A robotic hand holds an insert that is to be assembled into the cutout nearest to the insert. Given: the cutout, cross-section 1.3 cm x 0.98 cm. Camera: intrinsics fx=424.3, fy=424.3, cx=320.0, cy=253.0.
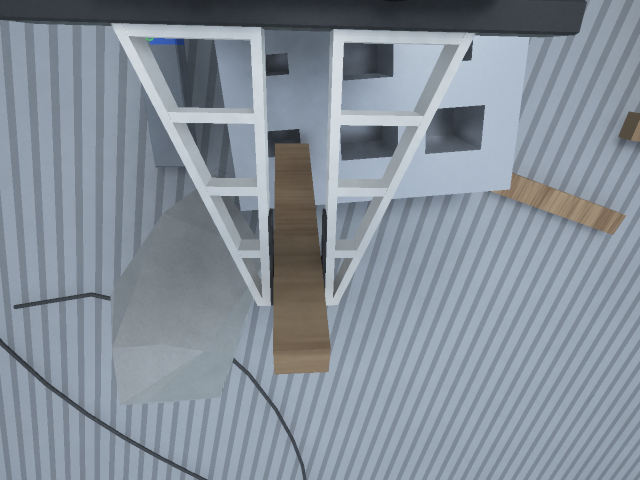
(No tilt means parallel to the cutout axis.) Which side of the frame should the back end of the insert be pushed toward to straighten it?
Left
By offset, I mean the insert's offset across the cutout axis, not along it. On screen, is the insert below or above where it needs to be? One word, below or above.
below
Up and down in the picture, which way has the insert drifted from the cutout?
Down
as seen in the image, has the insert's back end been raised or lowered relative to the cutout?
it's been lowered.
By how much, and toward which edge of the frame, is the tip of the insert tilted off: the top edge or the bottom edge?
18° toward the top edge
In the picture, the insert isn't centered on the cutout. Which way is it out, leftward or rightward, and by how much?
Rightward, 3 mm
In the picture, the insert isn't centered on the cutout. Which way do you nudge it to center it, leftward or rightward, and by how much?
Leftward, 3 mm
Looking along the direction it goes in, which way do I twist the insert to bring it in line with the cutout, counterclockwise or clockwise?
Twist it 5° counterclockwise.
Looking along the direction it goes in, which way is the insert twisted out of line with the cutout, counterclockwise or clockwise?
It's twisted 5° clockwise out of line.
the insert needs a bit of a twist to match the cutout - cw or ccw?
ccw
